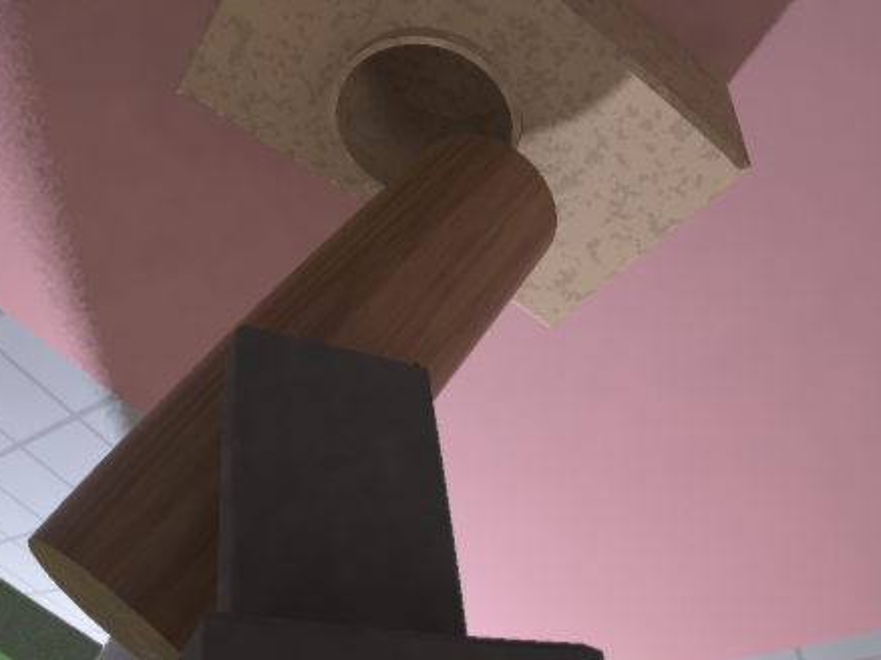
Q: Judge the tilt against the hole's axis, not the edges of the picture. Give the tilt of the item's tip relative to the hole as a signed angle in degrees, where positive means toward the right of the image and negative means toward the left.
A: +18°
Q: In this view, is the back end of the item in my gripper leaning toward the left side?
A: Yes
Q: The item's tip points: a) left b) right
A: b
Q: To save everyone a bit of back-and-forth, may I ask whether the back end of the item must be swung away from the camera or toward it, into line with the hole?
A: Toward
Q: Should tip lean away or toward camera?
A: away
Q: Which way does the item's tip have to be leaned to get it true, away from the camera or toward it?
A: Away
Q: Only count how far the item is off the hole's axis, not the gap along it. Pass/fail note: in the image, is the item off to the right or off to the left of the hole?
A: Off to the right
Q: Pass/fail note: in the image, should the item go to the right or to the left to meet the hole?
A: To the left
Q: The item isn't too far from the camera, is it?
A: Yes, it is.
